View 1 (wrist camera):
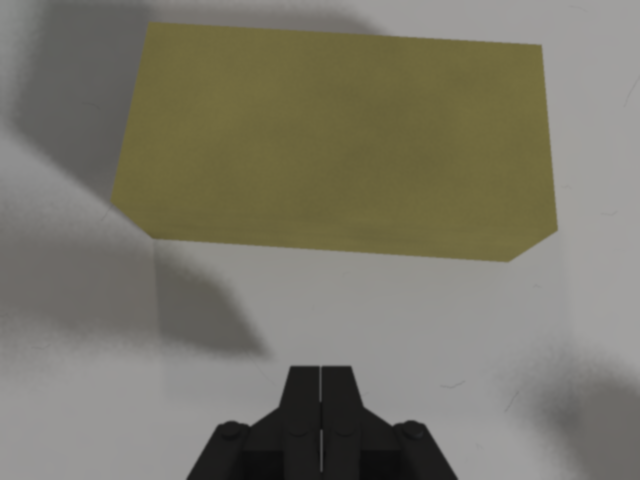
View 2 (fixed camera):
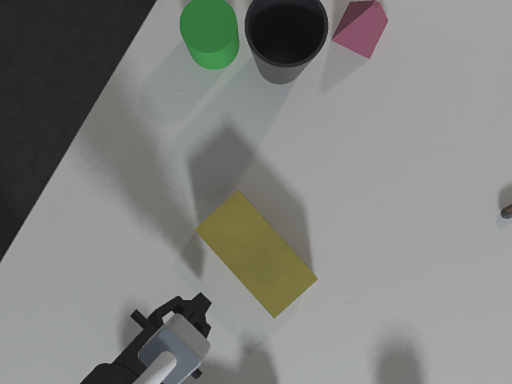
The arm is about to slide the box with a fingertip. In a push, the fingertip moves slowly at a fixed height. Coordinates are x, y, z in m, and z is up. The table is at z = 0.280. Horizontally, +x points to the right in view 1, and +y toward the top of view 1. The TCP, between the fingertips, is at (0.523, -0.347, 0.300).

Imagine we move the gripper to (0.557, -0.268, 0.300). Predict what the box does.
It slides, and turns counterclockwise by about 30° (seen from above).

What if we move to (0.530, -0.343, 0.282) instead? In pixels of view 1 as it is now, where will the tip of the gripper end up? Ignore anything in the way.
(344, 378)
